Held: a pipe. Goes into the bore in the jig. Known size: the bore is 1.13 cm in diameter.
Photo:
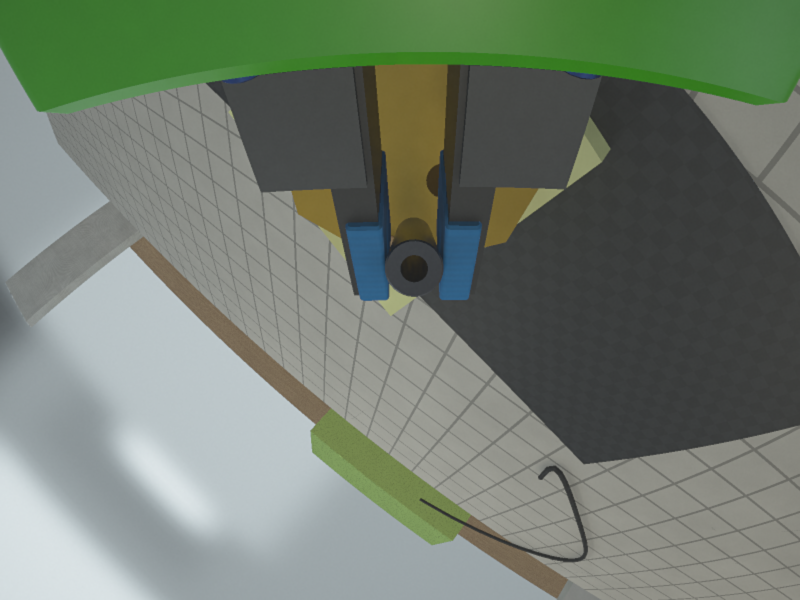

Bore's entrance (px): (444, 180)
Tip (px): (413, 235)
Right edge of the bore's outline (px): (462, 181)
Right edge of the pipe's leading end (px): (431, 235)
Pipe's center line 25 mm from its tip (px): (413, 246)
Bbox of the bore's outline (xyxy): [426, 163, 462, 198]
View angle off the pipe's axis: 6°
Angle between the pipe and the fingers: 45°
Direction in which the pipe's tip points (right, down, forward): [0.03, -0.25, 0.97]
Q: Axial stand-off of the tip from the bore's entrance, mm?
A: Hard to tell from nearly end-on: probably 3 to 19 mm. A side view would settle it.
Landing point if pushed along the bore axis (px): (413, 232)
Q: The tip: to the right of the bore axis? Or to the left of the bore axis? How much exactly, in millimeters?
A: Left, 9 mm
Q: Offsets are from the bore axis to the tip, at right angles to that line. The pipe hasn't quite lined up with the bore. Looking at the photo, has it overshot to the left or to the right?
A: It has overshot to the left.
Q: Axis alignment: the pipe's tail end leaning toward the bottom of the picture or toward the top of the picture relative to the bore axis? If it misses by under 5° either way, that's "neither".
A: neither
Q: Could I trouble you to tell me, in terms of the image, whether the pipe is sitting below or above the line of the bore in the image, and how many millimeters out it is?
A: Below, 16 mm
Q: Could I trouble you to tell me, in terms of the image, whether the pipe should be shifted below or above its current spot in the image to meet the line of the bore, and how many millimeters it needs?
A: Above, 16 mm
